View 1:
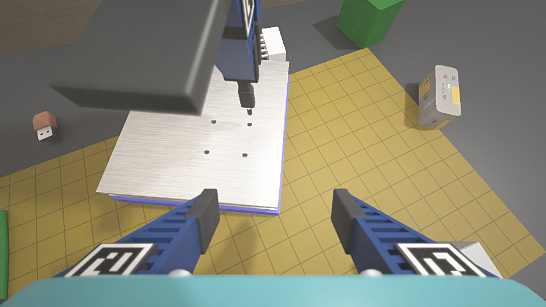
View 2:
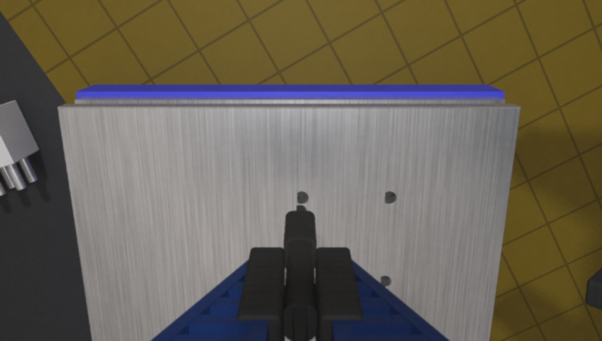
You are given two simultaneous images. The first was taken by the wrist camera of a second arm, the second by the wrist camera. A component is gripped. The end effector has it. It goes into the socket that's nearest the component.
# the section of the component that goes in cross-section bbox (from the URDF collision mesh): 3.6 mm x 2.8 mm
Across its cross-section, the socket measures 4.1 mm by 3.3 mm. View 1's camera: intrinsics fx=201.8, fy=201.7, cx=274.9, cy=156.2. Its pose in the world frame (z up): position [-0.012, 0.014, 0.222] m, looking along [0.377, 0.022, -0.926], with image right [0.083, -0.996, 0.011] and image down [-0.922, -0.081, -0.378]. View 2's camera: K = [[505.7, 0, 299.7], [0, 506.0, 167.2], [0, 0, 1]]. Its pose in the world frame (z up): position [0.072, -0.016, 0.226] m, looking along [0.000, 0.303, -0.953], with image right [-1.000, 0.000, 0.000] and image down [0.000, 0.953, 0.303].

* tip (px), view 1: (250, 113)
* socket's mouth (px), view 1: (249, 124)
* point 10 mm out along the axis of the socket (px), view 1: (247, 117)
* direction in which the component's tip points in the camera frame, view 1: [-0.01, 0.38, 0.93]
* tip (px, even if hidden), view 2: (300, 209)
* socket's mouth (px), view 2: (301, 197)
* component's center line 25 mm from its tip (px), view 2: (300, 251)
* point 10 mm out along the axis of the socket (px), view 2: (301, 210)
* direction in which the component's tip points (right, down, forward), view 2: [0.00, -0.30, 0.95]
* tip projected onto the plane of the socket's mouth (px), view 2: (300, 191)
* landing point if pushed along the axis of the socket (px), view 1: (251, 123)
